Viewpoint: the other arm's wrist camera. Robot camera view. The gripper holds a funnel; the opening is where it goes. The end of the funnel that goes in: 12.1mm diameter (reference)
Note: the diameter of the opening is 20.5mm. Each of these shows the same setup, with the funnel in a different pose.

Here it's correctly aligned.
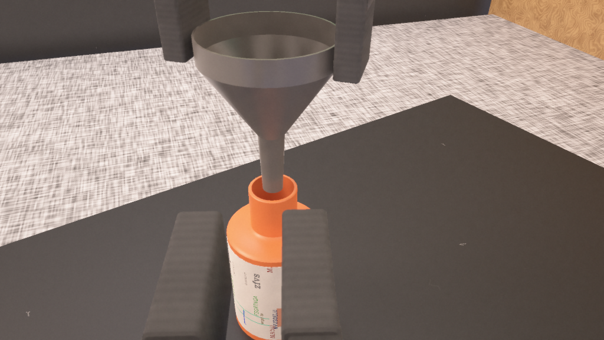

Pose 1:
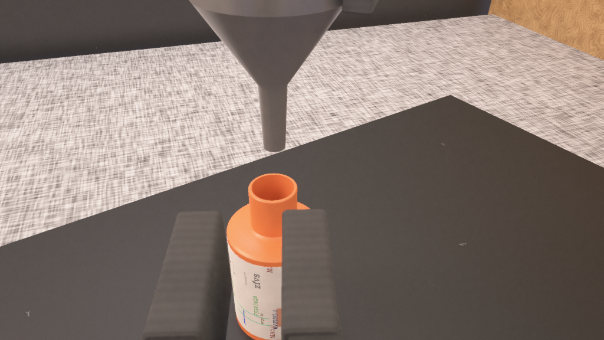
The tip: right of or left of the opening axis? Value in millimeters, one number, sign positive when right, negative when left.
1.3

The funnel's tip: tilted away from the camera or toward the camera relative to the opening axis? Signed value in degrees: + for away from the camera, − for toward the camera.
0
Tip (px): (274, 146)

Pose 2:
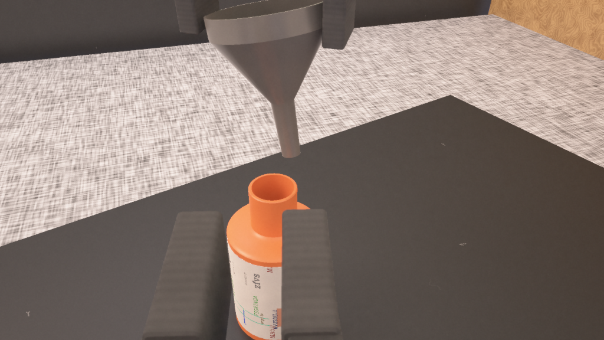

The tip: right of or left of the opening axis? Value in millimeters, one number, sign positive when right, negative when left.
9.5

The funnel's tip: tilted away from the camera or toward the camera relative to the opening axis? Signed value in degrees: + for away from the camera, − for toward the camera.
-8
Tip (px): (291, 153)
